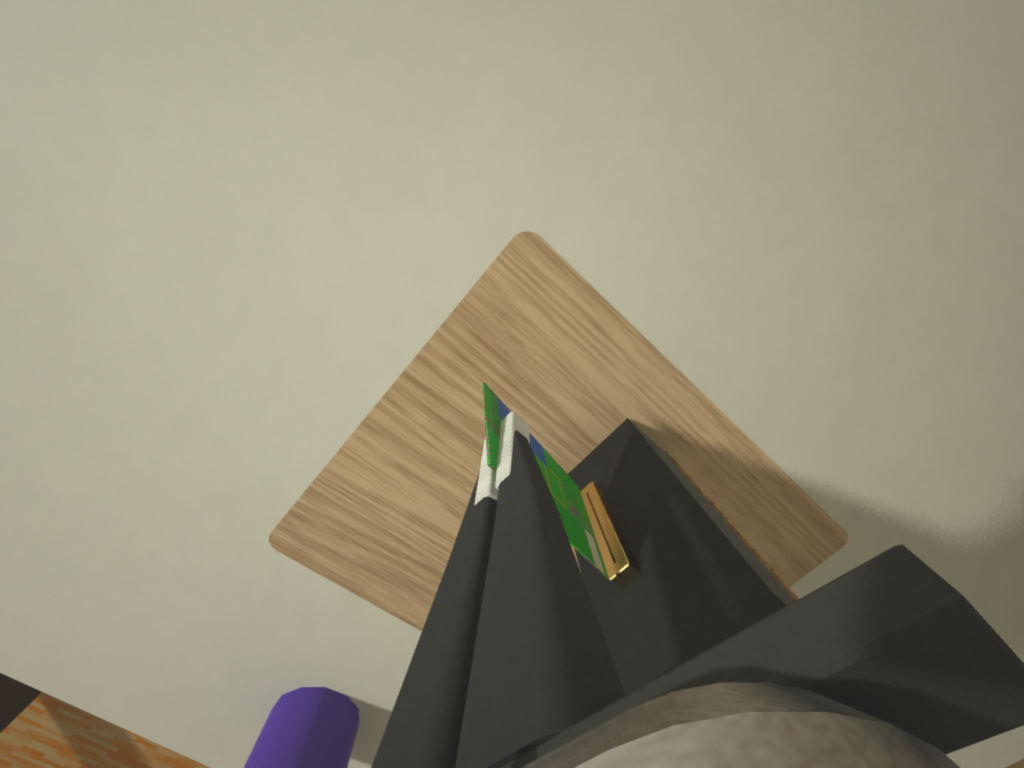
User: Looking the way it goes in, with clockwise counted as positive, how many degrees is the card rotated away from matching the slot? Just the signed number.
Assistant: +6

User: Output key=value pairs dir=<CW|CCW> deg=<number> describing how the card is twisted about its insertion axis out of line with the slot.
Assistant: dir=CW deg=6

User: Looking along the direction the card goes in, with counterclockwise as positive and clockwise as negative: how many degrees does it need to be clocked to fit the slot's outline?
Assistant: 6°

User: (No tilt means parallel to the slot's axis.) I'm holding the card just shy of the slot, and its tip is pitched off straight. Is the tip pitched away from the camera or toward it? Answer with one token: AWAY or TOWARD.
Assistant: AWAY

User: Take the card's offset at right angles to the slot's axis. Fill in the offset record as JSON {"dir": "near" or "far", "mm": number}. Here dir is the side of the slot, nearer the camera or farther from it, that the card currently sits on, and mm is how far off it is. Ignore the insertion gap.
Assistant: {"dir": "near", "mm": 9.6}

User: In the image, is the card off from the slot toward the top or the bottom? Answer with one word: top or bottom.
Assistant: bottom

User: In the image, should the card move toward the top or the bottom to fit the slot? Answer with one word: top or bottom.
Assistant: top

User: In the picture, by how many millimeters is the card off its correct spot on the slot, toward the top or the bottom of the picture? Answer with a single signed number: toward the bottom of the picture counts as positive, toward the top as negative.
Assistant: +4.1 mm
